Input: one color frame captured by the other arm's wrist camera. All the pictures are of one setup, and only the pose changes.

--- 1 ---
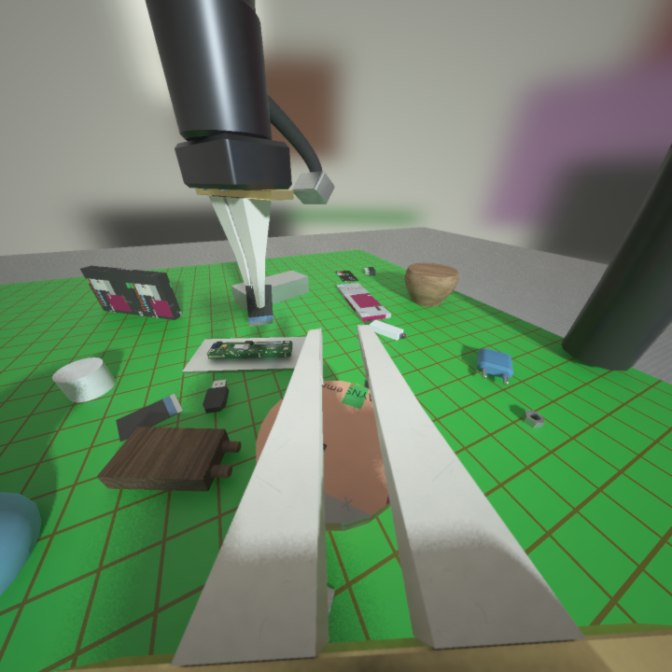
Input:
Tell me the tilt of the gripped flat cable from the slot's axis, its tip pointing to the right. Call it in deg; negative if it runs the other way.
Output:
-5

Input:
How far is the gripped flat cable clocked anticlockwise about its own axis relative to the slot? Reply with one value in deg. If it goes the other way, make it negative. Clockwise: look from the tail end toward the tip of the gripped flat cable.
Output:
26

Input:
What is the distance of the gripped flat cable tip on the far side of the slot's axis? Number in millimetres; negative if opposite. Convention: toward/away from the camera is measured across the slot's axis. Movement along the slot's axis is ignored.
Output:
7.5

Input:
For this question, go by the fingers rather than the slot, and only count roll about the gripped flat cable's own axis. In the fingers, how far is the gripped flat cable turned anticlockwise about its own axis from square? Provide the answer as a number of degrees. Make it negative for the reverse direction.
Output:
-20

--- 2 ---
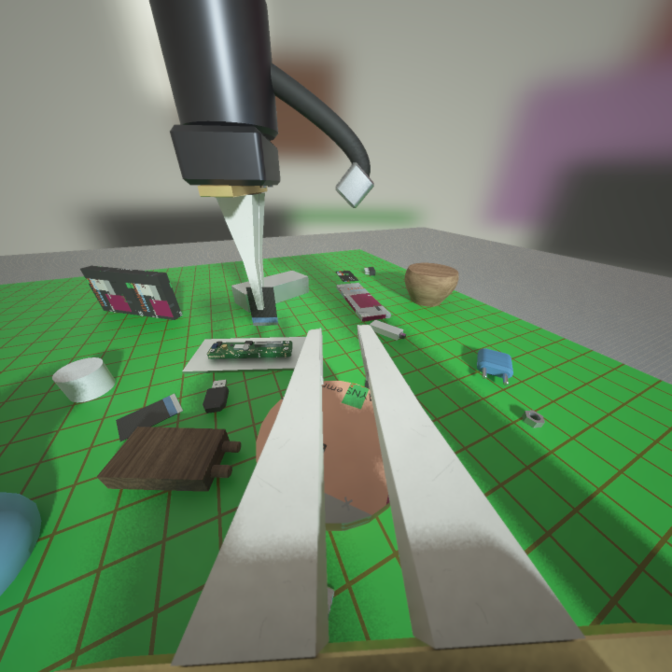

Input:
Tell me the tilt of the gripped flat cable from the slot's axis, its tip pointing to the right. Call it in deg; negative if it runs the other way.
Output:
0

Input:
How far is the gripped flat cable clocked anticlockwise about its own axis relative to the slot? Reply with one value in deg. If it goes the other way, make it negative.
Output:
0

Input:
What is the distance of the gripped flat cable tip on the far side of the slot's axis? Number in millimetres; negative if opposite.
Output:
0.0

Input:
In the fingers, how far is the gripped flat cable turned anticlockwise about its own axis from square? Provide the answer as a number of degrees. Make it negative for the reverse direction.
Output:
0

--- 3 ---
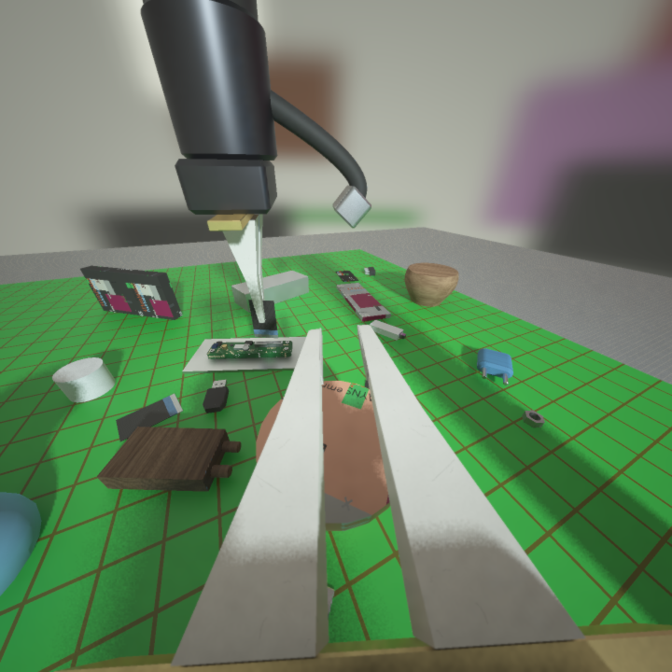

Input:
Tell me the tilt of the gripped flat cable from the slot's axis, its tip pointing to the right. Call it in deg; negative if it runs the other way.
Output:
-1

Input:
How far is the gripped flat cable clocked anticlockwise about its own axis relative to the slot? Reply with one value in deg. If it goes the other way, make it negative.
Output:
-9

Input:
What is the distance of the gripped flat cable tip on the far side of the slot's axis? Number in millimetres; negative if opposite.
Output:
-2.2

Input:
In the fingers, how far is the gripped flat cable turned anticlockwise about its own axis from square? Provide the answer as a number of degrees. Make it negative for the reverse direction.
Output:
-13

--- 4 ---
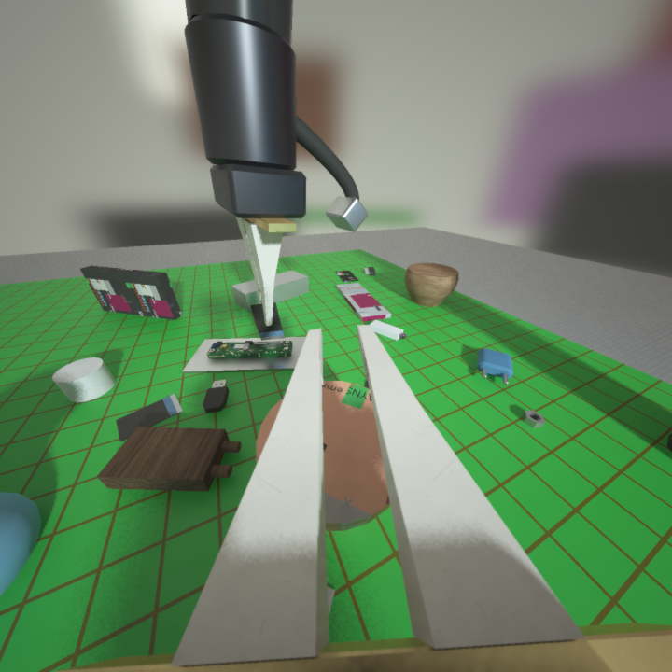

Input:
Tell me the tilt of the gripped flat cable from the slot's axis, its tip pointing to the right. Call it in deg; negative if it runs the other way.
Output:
6

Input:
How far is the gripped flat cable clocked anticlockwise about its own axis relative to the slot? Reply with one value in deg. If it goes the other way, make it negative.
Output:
-2

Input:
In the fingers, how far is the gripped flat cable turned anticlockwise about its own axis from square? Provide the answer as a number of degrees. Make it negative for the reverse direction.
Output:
-28
